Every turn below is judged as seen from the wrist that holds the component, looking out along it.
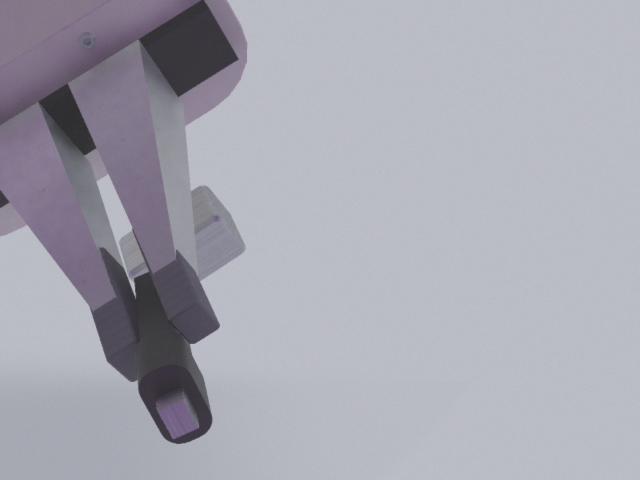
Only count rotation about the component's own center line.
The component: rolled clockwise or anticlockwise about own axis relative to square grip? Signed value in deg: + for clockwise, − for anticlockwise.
-9.2

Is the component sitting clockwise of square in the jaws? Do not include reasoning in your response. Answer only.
no
